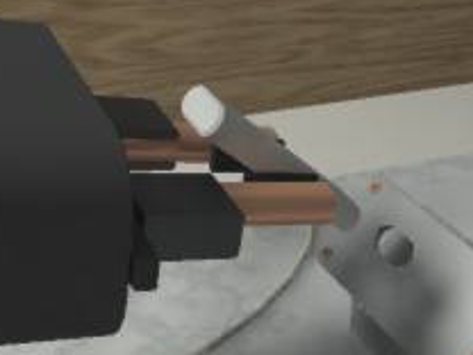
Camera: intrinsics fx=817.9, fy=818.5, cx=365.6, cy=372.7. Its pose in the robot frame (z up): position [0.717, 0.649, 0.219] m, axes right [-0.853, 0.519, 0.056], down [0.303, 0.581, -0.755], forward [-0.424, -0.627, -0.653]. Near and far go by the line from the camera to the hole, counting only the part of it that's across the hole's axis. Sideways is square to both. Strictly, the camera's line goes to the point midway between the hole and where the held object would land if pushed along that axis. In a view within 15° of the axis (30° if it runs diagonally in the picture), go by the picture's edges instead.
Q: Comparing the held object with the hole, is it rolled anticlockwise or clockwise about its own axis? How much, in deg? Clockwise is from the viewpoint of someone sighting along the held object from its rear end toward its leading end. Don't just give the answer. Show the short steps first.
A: Across its leading end, its midline runs from (334, 219) to (349, 201)
Matched to the hole, that would run from (334, 219) to (348, 200)
So it's rolled about 2° clockwise
Answer: clockwise, 2°

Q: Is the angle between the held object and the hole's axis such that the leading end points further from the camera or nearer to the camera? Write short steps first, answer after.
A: Leading end at (341, 210)
50 mm back along its center line: (238, 136)
If it were straight, that would be at (234, 136)
The difference has a component of 3.7 px nearer to the camera
At about 1.98 px/mm, that's 3.7 / 1.98 = 1.9 mm
Its rear end leans asin(1.9 / 50) = 2° that way, so its leading end points further from the camera
Answer: further

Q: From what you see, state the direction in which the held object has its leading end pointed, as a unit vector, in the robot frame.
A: [-0.73, -0.04, -0.68]

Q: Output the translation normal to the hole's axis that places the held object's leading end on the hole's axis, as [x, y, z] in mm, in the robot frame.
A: [0.0, -0.1, 0.0]

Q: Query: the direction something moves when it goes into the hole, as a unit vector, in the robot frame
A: [-0.75, 0.00, -0.67]
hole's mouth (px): (392, 245)
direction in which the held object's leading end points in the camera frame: [0.57, 0.27, 0.78]
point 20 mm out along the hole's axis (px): (359, 222)
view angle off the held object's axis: 46°
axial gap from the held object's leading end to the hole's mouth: 29.9 mm
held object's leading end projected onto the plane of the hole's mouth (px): (392, 245)
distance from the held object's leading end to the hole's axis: 0.1 mm
